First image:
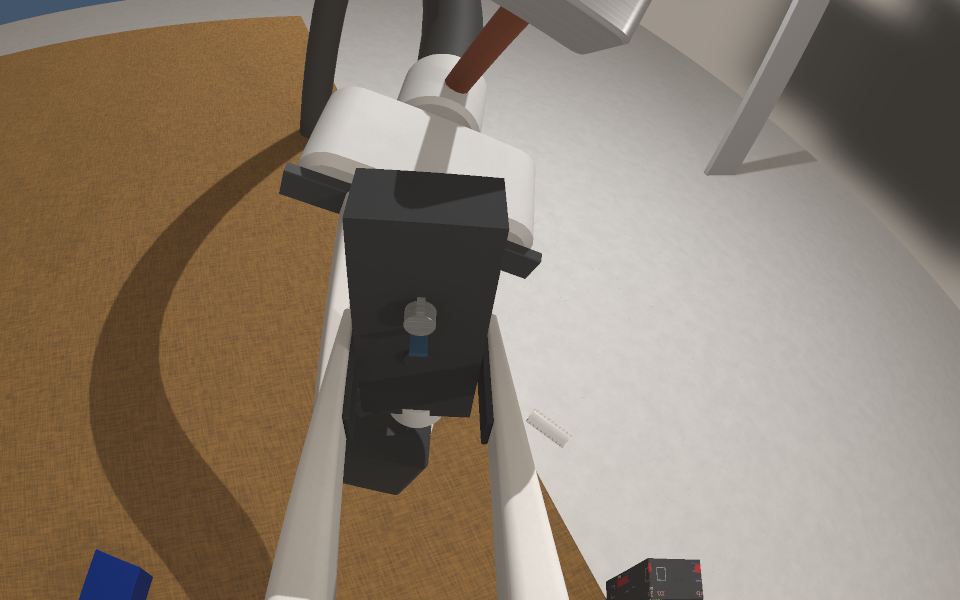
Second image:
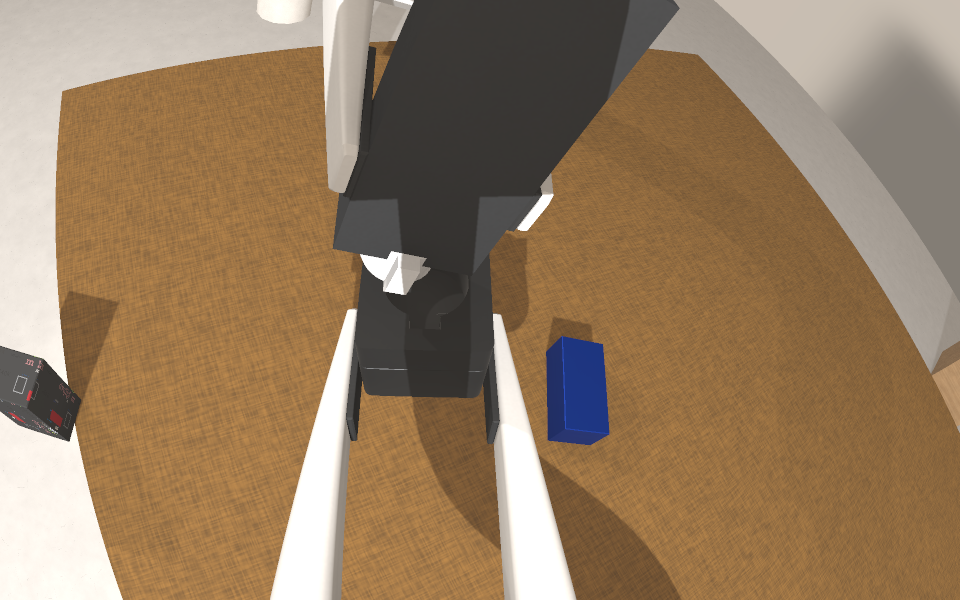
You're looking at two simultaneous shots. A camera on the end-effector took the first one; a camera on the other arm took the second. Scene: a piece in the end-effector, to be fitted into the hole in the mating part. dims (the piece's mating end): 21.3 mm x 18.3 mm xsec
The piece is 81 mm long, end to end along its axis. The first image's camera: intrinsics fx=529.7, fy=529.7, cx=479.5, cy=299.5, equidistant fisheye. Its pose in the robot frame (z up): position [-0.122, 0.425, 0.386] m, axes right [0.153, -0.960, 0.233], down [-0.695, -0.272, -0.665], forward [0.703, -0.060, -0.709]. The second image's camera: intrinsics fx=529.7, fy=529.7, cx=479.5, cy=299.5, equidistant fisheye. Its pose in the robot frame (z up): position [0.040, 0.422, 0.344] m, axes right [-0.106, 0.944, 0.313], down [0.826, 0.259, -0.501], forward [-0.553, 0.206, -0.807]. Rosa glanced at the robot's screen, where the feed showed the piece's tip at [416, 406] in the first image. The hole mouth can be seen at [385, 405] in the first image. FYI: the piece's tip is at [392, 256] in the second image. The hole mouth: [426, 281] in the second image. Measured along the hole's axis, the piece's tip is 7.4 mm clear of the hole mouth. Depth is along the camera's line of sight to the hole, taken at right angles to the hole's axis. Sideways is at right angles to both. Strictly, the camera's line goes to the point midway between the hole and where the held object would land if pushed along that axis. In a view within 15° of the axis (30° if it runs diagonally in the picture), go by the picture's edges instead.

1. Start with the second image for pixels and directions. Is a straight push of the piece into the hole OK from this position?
No. Swing the piece's rear end 18° left, pivoting on its tip. Twist it 3° clockwise, as seen from its rear end. Shift the piece 8.1 mm right and 2.0 mm toward the camera. Then guide it straight in.

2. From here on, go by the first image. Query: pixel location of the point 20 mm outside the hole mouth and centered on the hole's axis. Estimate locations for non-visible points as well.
[405, 375]

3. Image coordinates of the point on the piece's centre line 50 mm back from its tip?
[421, 299]

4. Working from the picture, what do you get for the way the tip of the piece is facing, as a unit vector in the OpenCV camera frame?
[-0.12, 0.66, 0.74]

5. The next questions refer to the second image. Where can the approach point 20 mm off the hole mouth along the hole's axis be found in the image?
[429, 227]

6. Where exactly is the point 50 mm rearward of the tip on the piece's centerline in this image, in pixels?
[483, 90]

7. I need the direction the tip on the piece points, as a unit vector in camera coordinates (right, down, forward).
[-0.42, 0.50, 0.76]

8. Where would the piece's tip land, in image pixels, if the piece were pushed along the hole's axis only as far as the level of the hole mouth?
[393, 274]

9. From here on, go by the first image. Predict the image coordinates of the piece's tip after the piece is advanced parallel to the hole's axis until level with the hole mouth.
[409, 416]
